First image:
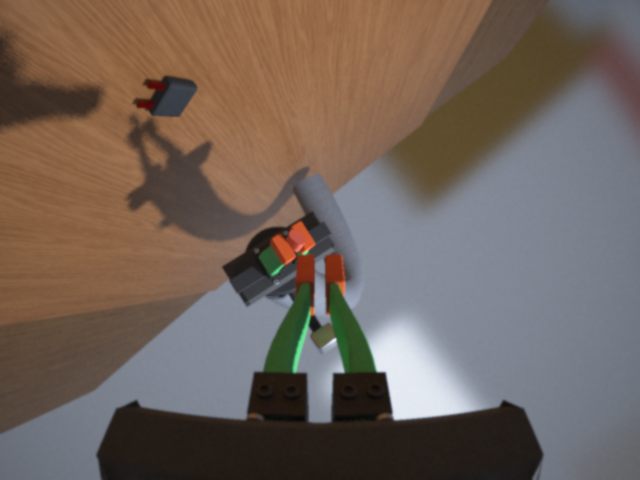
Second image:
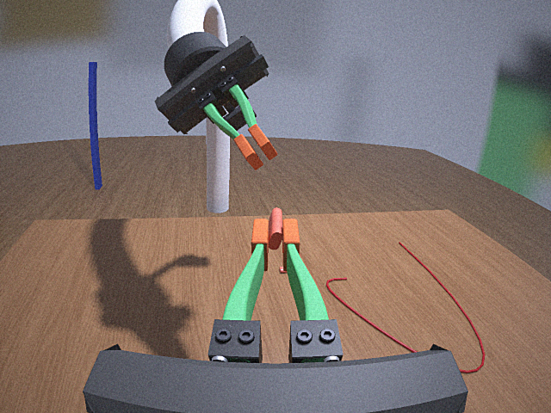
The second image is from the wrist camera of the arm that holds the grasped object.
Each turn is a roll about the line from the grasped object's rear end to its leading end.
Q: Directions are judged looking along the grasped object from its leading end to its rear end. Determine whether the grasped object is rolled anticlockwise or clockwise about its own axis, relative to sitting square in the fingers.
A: Anticlockwise
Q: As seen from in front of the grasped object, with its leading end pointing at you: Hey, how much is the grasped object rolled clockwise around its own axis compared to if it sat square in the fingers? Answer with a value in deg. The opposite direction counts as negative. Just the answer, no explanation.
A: -18.6
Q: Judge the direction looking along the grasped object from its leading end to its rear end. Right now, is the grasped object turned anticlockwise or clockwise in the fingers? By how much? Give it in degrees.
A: Anticlockwise, 18.6 degrees
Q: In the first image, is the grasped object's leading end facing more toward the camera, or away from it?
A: Toward
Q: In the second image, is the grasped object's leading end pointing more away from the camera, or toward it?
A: Away
